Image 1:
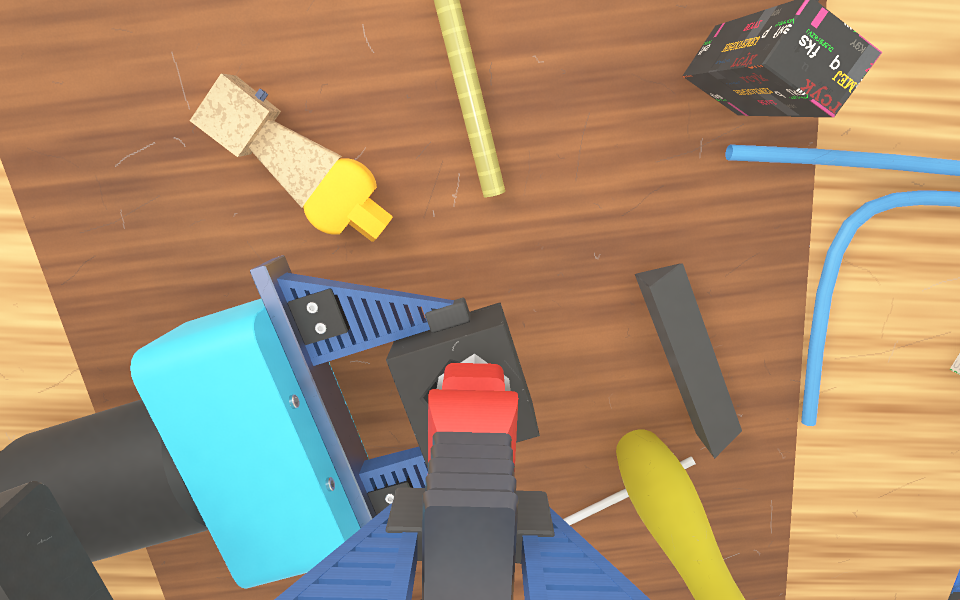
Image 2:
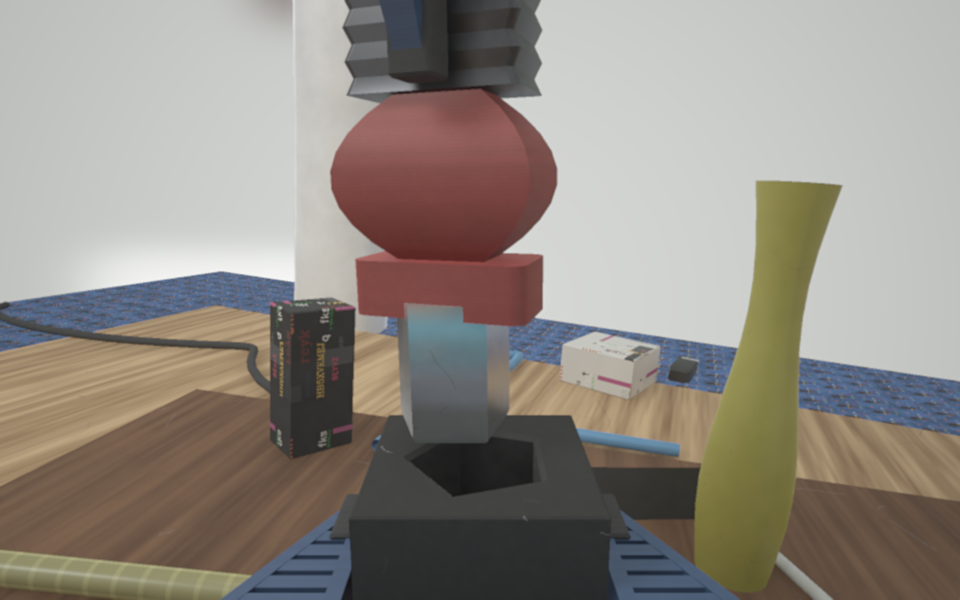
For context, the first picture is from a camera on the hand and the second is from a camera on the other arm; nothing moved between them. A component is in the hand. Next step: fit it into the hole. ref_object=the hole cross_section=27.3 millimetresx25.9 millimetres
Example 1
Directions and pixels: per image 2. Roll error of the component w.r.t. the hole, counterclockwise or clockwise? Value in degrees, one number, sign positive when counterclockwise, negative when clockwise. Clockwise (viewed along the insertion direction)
-19
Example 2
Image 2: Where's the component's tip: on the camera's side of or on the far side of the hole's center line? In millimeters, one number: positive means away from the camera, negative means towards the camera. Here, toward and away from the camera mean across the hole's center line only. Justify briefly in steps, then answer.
Image 2: leading end at [454, 422], hole at [479, 456]
Image 1: leading end at [473, 386], hole at [464, 399]
Let g be the gap along the axis, d the offset away from image 2's camera, and s the offset to the right in image 2
s ≈ -5.3 mm
In image 2 it looks 6.9 mm out along the axis: 0.89 g + 0.46 d + 0.01 s = 6.9
In image 1 it looks 2.9 mm across the axis (right is positive): 0.93 d + 0.38 s = 2.9
Solving: g = 5.1 mm, d = 5.3 mm
Answer: 5.3
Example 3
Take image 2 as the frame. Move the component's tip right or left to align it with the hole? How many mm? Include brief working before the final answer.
Leading end at [454, 422], hole at [479, 456]
Gap along the axis ≈ 5.1 mm
Pushed straight in, it lands at [454, 445]
Its miss has a component of 25.7 px left
Scale that way ≈ 4.87 px/mm
Offset = 25.7 / 4.87 = 5.3 mm
Answer: 5.3 mm right
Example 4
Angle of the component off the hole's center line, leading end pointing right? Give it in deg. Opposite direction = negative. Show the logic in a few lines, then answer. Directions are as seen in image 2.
Leading end at [454, 422]
50 mm back along its center line: [447, 176]
If it were straight, that would be at [451, 176]
The difference has a component of 3.6 px left
At about 5.28 px/mm, that's 3.6 / 5.28 = 0.7 mm
Its rear end leans asin(0.7 / 50) = 1° that way, so its leading end points right
Answer: 1
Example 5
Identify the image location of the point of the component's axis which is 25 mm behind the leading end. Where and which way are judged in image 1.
[472, 420]
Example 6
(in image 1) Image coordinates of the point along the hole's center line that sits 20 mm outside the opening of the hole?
[462, 426]
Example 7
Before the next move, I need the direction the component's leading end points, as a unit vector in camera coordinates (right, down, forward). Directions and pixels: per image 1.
[0.00, -0.24, 0.97]
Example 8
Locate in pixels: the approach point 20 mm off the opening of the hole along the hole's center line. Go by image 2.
[479, 361]
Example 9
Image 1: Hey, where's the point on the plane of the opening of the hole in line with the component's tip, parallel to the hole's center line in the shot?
[473, 380]
